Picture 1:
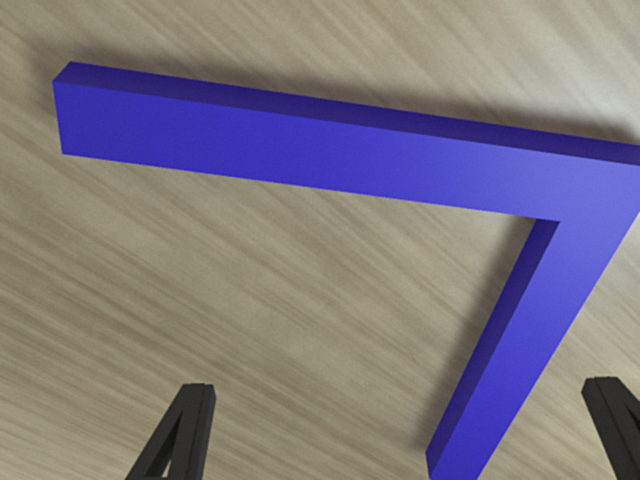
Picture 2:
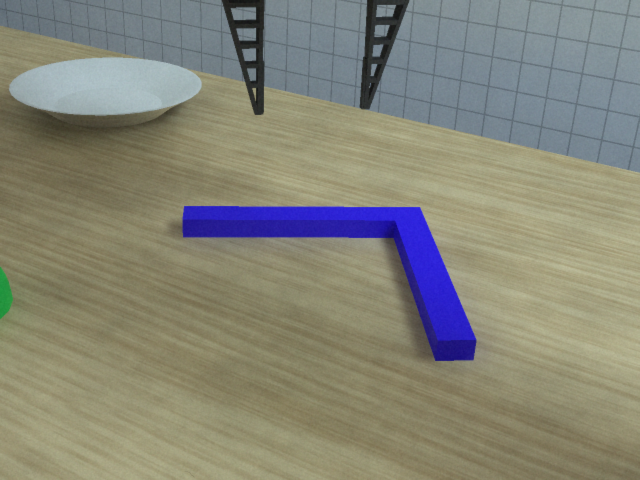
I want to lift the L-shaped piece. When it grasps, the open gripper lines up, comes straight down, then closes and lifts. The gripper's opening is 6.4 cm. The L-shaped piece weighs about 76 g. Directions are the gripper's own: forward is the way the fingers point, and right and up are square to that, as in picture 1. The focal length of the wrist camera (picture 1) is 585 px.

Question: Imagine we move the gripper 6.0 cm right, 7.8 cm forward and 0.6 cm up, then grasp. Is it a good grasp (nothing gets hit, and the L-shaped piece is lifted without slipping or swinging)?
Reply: No

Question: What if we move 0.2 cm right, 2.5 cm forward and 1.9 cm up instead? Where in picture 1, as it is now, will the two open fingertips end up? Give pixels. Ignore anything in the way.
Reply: [231, 216] and [573, 208]

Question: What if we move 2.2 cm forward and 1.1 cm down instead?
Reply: [237, 339] and [534, 333]

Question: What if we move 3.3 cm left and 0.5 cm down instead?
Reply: [41, 409] and [392, 403]

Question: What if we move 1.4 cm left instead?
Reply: [138, 391] and [502, 385]

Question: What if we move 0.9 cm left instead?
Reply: [162, 392] and [527, 386]

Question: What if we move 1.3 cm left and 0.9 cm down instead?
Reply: [152, 420] and [498, 415]

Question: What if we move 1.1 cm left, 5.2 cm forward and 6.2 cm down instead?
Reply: [235, 379] and [441, 375]
